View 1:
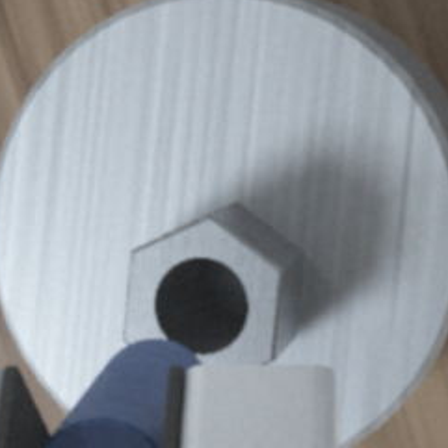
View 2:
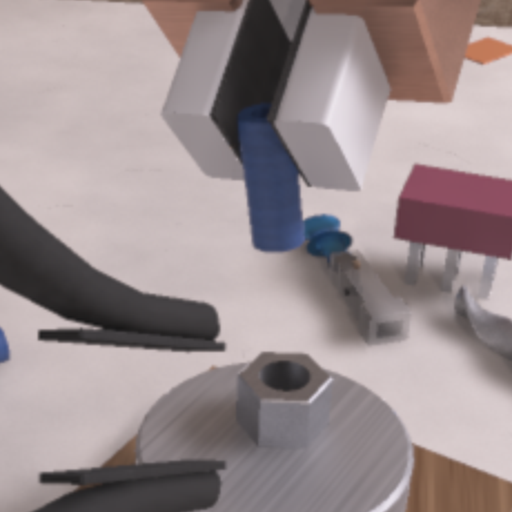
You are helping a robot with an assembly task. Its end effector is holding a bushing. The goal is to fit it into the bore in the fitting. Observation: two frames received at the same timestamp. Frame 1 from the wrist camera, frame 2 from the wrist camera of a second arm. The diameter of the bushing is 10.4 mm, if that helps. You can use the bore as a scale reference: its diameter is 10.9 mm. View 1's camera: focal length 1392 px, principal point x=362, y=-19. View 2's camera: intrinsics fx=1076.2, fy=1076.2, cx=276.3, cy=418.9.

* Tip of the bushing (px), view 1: x=154, y=396
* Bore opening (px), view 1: x=201, y=306
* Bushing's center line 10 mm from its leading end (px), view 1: x=136, y=428
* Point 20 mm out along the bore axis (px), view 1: x=146, y=345
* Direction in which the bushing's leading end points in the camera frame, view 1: [0.00, 0.04, 1.00]
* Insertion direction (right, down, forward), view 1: [0.15, 0.04, 0.99]
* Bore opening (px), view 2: x=285, y=375
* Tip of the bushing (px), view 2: x=278, y=240
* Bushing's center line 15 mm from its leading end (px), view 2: x=270, y=168
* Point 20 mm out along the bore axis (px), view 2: x=289, y=295
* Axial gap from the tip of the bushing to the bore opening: 30.4 mm
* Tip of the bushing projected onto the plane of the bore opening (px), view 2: x=272, y=365
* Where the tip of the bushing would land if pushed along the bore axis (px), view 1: x=235, y=326

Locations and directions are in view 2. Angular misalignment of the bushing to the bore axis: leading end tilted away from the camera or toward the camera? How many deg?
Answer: Toward, 3°

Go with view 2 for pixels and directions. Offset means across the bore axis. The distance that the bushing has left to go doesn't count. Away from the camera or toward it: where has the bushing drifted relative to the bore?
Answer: Away from it

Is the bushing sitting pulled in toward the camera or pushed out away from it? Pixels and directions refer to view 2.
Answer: Pushed out away from the camera, 3.5 mm.
